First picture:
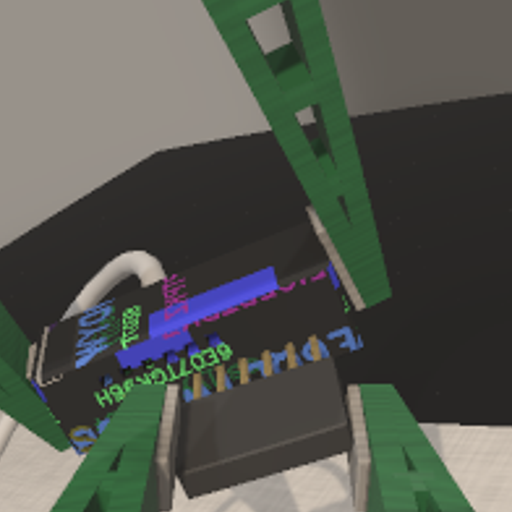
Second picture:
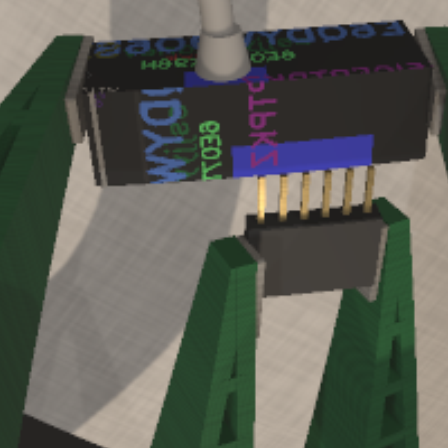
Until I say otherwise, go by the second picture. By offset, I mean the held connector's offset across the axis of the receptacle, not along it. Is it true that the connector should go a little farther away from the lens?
No

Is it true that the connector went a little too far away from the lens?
Yes

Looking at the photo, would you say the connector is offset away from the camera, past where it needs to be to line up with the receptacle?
Yes

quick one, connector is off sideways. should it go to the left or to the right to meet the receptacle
to the left

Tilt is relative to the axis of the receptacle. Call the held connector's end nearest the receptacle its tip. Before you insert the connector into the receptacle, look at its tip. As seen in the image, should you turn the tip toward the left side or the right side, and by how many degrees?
The left side, 3 degrees

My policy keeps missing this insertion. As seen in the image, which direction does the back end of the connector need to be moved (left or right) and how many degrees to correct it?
Right, 3 degrees
